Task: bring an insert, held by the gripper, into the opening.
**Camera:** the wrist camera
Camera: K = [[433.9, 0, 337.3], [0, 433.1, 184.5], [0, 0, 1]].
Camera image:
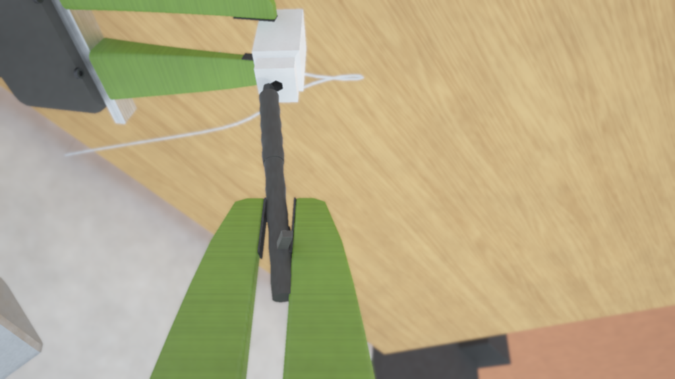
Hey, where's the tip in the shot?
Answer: (268,86)
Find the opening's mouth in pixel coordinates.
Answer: (276,86)
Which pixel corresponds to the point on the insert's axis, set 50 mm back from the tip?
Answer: (276,204)
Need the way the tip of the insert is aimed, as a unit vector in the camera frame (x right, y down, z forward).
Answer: [-0.14, -0.80, 0.59]
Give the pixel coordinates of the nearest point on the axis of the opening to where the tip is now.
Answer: (276,86)
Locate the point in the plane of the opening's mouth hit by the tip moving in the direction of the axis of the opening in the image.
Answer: (268,85)
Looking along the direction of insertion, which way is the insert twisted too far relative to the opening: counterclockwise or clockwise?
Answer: clockwise
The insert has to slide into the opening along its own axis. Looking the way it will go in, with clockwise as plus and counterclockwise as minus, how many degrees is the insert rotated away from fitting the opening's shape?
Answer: +18°
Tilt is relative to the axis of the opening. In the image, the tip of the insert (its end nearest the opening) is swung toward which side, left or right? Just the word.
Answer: left
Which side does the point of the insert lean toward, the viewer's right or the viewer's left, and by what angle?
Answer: The viewer's left, 9°
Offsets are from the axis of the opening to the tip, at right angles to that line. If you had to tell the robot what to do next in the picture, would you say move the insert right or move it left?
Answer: I'd say move it right.
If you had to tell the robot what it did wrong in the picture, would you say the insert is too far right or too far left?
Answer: I'd say it's too far left.
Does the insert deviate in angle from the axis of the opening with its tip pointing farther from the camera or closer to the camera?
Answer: closer
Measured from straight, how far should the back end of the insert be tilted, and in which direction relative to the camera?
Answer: 4°, toward the camera
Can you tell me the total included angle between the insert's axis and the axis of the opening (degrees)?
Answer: 9°
